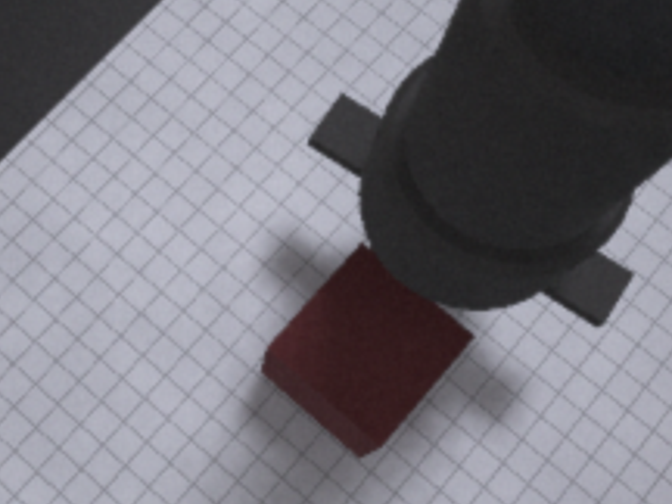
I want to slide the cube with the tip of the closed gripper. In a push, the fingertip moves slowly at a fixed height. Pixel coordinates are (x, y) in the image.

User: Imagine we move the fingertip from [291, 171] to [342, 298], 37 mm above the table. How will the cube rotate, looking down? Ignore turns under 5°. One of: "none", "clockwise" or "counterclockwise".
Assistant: none
